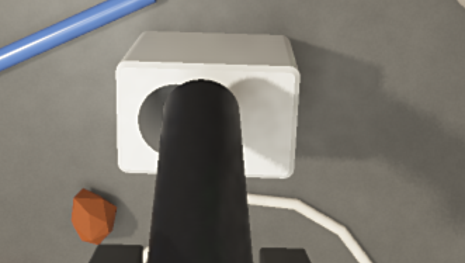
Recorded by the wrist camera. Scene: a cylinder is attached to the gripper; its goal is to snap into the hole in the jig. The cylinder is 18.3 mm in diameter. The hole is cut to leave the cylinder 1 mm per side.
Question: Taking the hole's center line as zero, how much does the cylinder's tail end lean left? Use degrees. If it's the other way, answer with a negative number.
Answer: -6

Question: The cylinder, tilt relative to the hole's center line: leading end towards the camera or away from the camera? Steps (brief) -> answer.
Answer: Leading end at (201, 110)
50 mm back along its center line: (200, 236)
If it were straight, that would be at (185, 189)
The difference has a component of 43.9 px away from the camera
At about 5.14 px/mm, that's 43.9 / 5.14 = 8.5 mm
Its tail end leans asin(8.5 / 50) = 10° that way, so its leading end points towards the camera
Answer: towards

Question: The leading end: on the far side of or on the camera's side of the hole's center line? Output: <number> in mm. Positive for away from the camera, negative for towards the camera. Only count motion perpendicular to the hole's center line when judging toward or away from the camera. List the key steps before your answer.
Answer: Leading end at (201, 110), hole at (176, 121)
Gap along the axis ≈ 15.1 mm
Pushed straight in, it lands at (204, 93)
Its miss has a component of 34.0 px towards the camera
Scale that way ≈ 3.68 px/mm
Offset = 34.0 / 3.68 = 9.2 mm
Answer: -9.2

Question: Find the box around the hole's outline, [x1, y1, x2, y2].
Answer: [137, 84, 214, 157]

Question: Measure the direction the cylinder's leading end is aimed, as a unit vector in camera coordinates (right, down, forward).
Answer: [-0.01, -0.50, 0.86]

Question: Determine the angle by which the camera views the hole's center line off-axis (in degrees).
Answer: 18°

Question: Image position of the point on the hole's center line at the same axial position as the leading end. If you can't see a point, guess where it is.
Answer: (170, 139)
